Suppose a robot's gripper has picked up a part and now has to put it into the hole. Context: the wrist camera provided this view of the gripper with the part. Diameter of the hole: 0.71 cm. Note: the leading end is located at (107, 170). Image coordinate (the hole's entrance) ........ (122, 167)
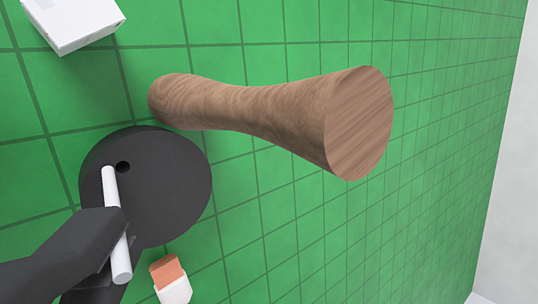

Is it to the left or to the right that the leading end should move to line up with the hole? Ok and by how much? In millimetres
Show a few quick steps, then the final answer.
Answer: Leading end at (107, 170), hole at (122, 167)
Gap along the axis ≈ 0.8 mm
Pushed straight in, it lands at (107, 169)
Its miss has a component of 15.4 px to the left
Scale that way ≈ 2.17 px/mm
Offset = 15.4 / 2.17 = 7.1 mm
Final answer: right, 7.1 mm

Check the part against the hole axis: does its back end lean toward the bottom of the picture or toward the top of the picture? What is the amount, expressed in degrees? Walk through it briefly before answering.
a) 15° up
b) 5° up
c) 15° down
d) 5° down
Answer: Leading end at (107, 170)
50 mm back along its center line: (116, 234)
If it were straight, that would be at (125, 203)
The difference has a component of 30.4 px toward the bottom of the picture
At about 2.42 px/mm, that's 30.4 / 2.42 = 12.6 mm
Its back end leans asin(12.6 / 50) = 15° that way, so its leading end points toward the top of the picture
Final answer: c

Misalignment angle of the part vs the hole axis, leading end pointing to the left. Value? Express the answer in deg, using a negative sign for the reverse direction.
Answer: -5

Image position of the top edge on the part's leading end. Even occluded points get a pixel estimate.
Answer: (107, 165)

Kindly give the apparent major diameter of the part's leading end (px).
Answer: 13 px

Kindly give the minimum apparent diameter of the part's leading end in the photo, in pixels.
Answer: 9 px

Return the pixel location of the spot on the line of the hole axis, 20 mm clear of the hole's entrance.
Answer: (130, 177)

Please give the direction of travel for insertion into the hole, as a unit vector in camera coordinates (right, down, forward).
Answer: [-0.61, -0.20, 0.77]

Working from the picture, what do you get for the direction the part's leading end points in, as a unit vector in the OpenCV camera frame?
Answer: [-0.52, -0.44, 0.73]

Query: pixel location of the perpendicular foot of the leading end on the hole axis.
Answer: (123, 167)
